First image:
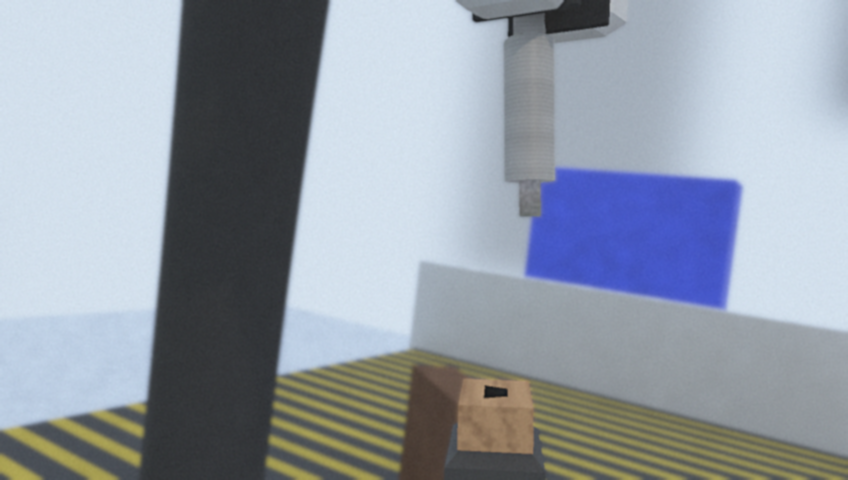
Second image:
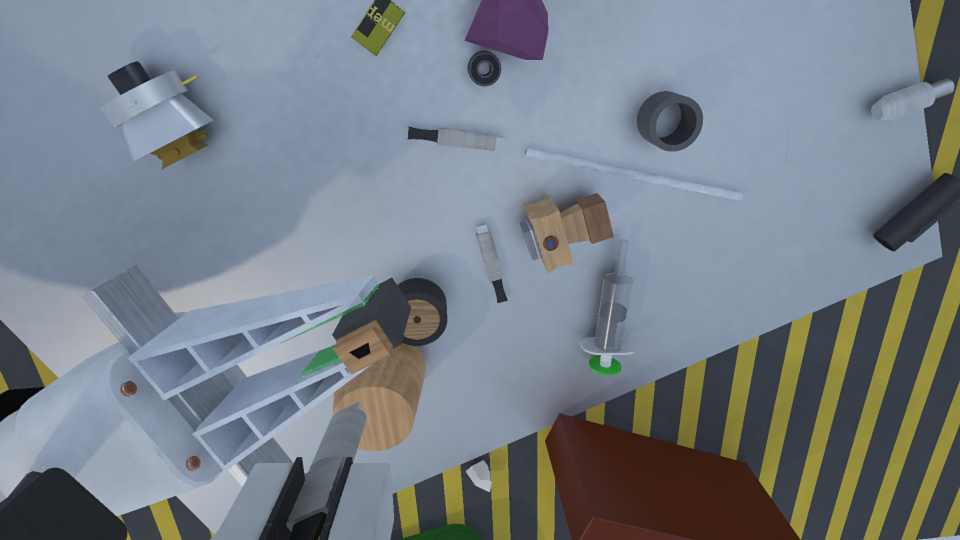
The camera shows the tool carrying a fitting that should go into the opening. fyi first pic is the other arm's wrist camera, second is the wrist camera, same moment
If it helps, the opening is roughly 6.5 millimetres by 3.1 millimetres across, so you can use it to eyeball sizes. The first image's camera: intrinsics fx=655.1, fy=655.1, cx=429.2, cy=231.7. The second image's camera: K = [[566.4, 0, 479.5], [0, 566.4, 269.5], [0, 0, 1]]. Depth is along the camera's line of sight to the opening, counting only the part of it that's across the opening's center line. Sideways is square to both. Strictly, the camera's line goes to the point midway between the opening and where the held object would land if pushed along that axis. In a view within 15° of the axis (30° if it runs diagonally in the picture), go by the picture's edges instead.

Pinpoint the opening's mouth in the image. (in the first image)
(495, 392)
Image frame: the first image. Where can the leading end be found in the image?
(529, 217)
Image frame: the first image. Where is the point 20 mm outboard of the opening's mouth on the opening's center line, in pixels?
(498, 241)
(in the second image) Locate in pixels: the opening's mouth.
(361, 351)
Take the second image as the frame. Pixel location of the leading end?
(352, 410)
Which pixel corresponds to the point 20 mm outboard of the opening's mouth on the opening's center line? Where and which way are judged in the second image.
(345, 390)
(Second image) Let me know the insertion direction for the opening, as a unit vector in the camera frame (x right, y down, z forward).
[0.00, -0.33, 0.94]
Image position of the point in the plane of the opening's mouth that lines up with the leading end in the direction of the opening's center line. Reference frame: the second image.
(369, 363)
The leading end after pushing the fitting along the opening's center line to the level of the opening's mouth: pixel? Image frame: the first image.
(526, 393)
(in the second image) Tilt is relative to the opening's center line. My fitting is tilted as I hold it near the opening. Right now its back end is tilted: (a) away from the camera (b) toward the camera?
b
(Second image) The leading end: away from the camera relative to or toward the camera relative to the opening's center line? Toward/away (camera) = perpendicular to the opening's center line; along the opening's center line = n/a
away
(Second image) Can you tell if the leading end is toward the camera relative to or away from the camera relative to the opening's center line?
away
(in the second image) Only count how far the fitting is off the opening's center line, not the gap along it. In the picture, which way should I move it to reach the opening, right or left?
left
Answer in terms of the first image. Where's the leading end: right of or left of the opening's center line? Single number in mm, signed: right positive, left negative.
4
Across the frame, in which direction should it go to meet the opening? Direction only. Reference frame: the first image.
left
